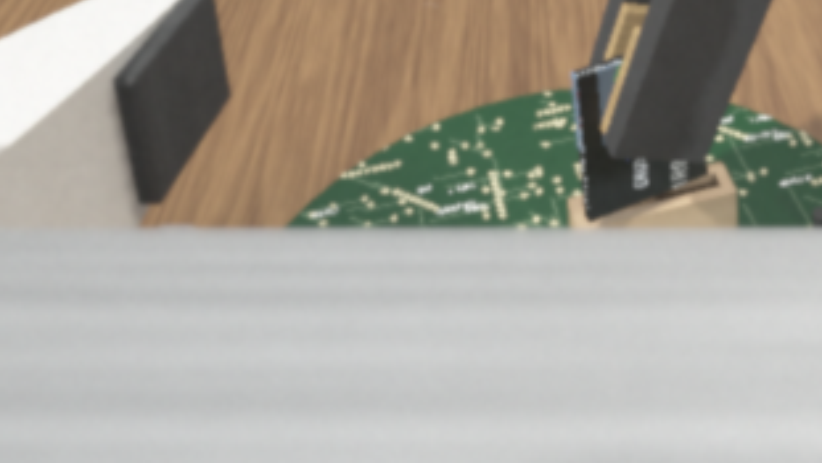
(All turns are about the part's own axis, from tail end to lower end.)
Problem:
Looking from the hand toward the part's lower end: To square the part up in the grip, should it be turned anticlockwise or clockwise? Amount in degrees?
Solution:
10 deg clockwise
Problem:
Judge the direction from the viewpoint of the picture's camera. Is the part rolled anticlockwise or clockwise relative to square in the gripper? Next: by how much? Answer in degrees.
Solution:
10 deg anticlockwise
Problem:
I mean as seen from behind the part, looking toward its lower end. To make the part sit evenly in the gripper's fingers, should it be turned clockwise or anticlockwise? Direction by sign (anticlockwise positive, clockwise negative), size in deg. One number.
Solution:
-10
